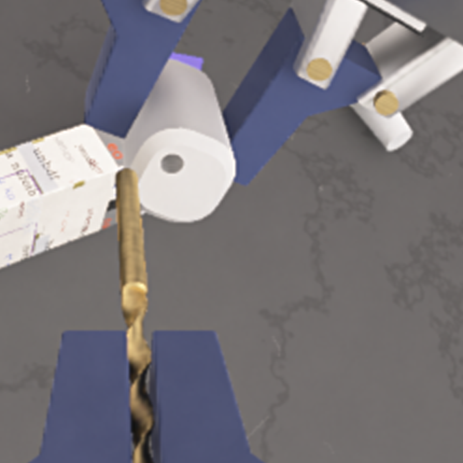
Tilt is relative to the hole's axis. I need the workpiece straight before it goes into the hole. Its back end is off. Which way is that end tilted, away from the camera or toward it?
Away from the camera.
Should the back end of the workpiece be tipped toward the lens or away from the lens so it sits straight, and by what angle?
Toward the lens, 3°
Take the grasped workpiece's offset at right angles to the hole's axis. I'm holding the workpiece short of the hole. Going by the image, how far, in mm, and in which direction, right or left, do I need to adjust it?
8.1 mm, right
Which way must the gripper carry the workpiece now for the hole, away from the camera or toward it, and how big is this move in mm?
Toward the camera, 0.7 mm.
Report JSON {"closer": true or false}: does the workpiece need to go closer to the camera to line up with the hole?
{"closer": true}
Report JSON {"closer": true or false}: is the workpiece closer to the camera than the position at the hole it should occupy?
{"closer": false}
